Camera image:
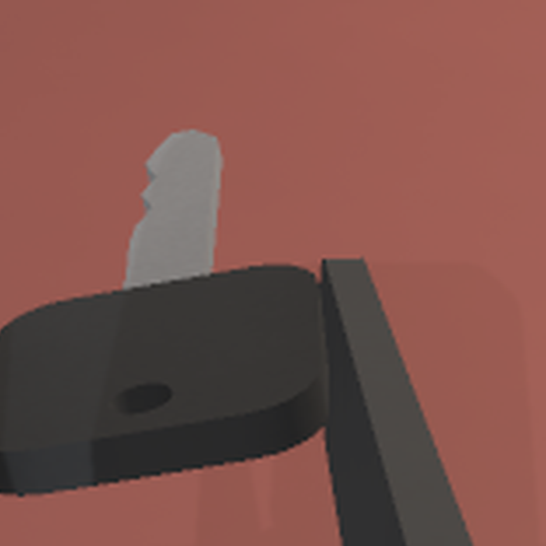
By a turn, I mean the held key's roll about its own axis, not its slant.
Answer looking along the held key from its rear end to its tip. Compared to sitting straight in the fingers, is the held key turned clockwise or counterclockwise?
counterclockwise

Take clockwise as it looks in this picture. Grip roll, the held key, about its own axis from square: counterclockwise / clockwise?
counterclockwise
